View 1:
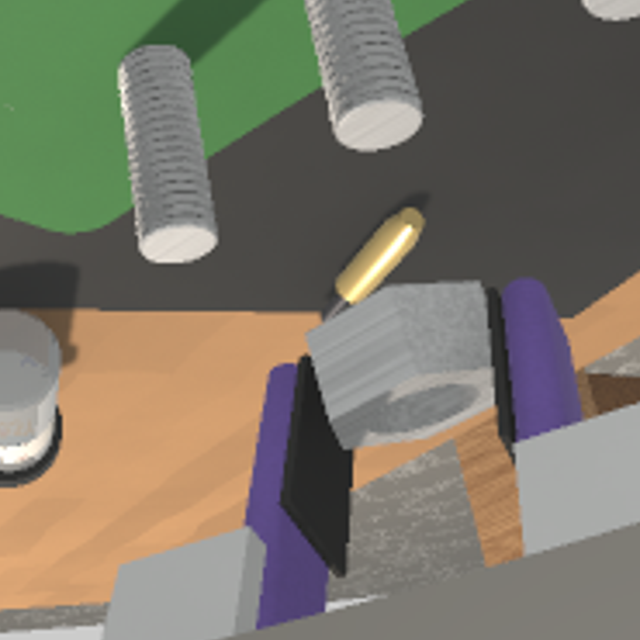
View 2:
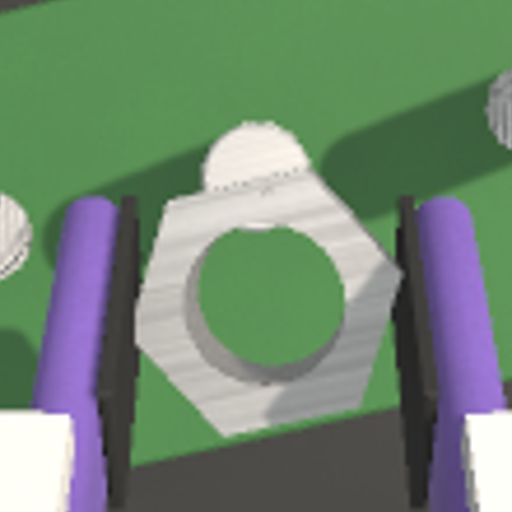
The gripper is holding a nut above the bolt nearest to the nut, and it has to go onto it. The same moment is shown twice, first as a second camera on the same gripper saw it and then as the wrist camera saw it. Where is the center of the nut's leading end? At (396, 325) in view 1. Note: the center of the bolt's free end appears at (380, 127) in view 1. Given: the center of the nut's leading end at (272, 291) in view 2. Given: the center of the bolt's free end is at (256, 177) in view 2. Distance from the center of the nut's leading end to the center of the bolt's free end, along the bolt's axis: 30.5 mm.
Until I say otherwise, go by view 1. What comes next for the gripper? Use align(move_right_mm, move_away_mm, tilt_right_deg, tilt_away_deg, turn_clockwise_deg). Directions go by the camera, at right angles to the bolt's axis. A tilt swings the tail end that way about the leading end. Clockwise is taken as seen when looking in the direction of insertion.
align(3.9, 8.2, -4, 1, 0)
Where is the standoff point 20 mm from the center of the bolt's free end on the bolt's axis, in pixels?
(415, 263)
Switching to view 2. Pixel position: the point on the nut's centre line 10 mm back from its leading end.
(264, 304)
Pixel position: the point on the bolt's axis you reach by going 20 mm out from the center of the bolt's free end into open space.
(254, 182)
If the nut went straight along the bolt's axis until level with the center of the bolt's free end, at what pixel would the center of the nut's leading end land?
(271, 261)
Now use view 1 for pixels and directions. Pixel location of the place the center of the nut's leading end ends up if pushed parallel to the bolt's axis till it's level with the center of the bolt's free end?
(341, 100)
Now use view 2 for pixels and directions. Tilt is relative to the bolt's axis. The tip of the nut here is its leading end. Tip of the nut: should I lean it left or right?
Left.
